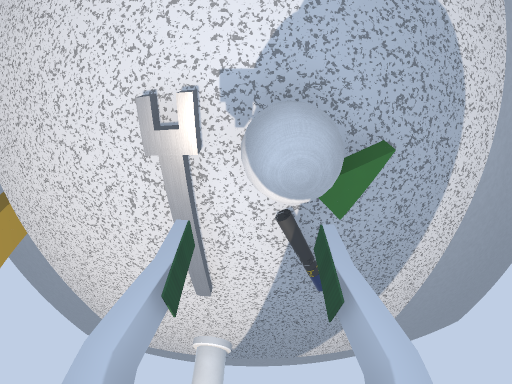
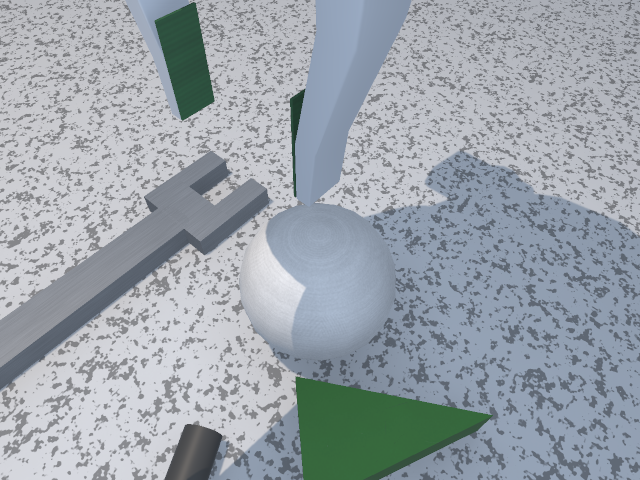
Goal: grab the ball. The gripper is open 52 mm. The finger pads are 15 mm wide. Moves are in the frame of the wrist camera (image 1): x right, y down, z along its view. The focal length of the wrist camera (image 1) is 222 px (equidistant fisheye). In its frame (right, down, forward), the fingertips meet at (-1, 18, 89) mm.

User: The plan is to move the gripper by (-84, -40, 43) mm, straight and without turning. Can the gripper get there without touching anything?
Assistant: Yes
